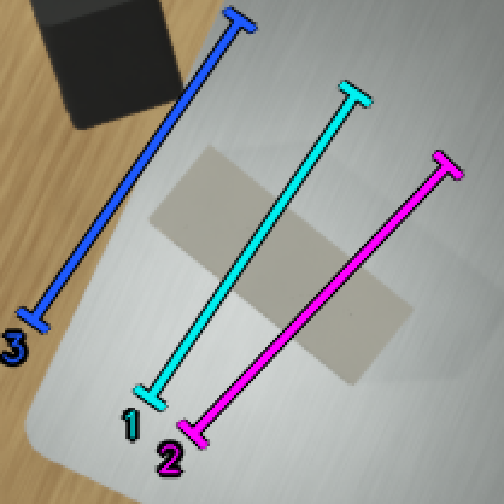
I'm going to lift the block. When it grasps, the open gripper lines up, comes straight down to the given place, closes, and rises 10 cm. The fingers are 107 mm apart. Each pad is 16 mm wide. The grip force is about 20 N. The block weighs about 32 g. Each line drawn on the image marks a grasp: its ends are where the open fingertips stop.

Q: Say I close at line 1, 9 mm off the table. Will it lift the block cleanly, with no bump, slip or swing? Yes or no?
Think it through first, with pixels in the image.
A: Open fingertips: [150, 398] and [355, 93]
Way in: clear.
The fingers overlap it by 8 mm from their tips.
Width at the pads: 28 mm
Once gripped, the pads press on it about 5° from head-on.
Weight: about 32 g
Center of mass: [279, 265], 10 mm horizontally from the middle of where it's gripped
The pads can hold that.
Answer: Yes
